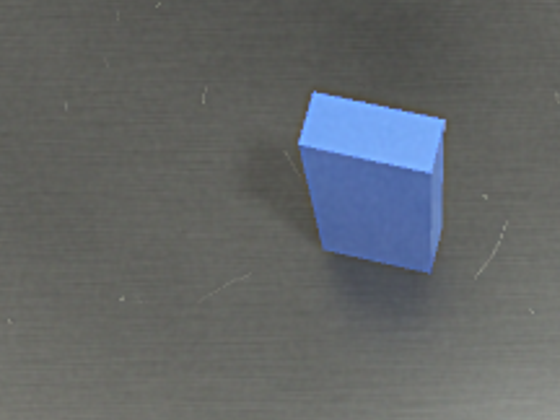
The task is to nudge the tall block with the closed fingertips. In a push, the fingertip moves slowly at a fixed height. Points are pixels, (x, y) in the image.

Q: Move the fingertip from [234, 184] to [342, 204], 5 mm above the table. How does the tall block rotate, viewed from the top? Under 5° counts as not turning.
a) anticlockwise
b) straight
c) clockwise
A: c
